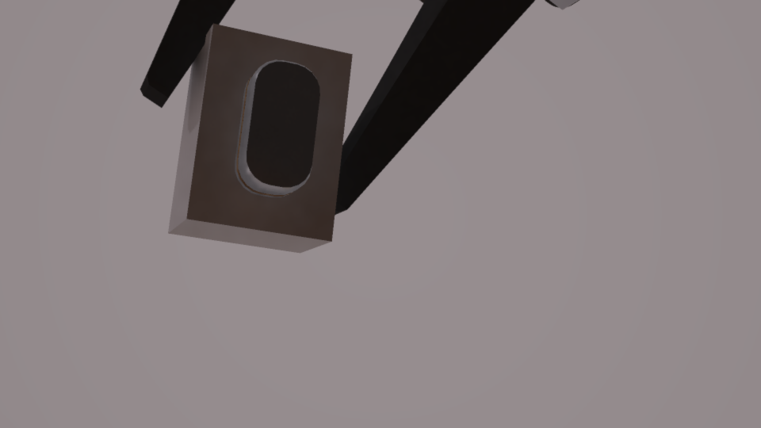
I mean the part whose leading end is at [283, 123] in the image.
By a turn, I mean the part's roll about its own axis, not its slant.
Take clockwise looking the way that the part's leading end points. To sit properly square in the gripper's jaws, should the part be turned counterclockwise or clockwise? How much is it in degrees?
Counterclockwise, 24 degrees
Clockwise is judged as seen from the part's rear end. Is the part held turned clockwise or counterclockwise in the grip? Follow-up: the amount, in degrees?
Clockwise, 24 degrees
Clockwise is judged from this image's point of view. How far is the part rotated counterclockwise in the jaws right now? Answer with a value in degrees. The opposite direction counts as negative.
+24
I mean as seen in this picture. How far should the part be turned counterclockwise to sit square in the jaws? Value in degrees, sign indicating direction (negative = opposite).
-24
